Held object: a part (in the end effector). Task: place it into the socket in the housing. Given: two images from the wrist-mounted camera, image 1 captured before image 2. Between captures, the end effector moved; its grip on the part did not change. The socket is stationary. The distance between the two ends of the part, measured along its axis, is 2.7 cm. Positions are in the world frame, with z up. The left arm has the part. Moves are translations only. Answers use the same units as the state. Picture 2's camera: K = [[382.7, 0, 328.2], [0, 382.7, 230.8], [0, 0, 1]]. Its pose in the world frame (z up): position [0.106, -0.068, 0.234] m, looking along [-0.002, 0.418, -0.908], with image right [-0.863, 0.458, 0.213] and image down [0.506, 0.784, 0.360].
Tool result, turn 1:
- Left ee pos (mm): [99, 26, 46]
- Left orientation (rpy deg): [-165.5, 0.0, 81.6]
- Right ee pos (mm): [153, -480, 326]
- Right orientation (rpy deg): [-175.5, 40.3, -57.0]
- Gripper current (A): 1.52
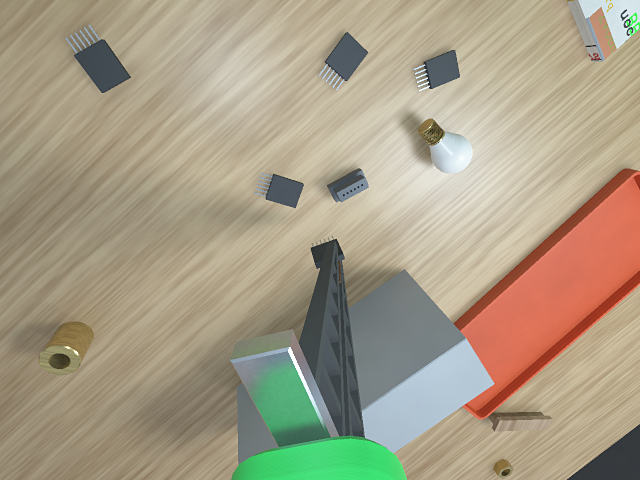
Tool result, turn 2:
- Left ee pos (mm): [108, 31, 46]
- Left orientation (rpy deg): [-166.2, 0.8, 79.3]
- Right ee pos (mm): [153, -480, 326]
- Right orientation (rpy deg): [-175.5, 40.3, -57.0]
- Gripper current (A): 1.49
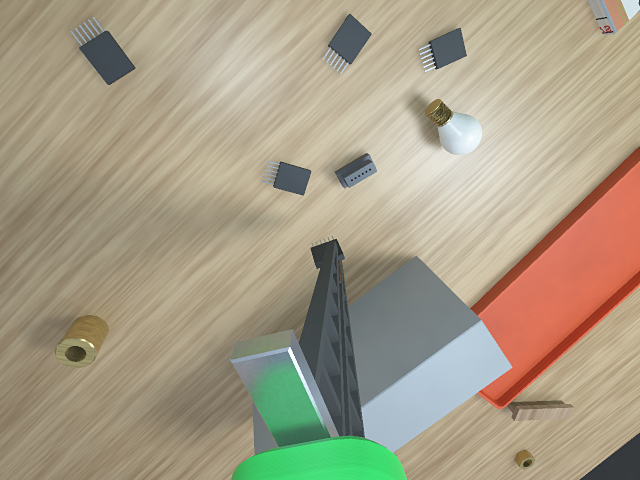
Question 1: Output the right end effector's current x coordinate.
153 mm
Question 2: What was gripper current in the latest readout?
1.49 A
